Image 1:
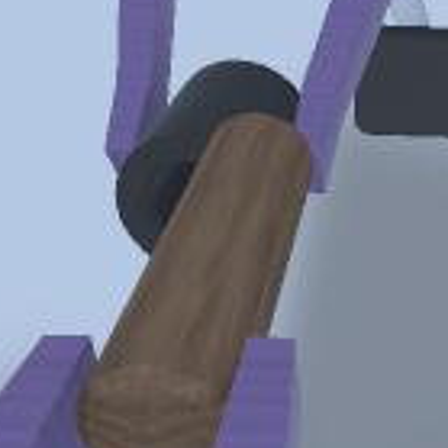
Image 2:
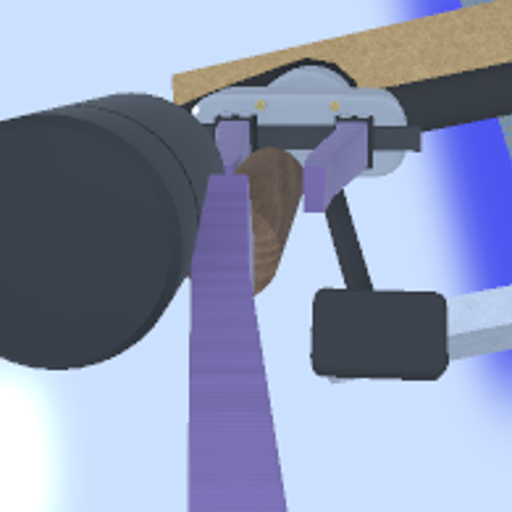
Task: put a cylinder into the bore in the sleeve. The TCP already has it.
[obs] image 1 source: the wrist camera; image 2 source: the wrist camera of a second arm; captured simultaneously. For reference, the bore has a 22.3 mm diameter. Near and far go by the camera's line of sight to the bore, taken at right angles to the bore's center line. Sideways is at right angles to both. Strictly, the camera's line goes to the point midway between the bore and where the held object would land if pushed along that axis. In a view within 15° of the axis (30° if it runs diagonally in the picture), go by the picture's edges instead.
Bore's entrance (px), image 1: (198, 209)
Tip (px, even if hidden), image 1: (262, 157)
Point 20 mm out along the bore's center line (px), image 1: (172, 255)
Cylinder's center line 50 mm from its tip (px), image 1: (209, 293)
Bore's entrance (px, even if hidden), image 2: (134, 184)
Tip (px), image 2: (228, 256)
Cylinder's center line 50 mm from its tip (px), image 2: (258, 203)
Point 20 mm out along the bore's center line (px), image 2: (156, 168)
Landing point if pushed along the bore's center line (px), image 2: (223, 266)
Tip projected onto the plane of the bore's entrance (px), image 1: (269, 143)
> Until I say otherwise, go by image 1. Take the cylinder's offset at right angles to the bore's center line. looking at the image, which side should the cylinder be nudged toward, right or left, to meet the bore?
left
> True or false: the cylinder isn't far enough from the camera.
True
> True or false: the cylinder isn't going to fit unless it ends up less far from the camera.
False
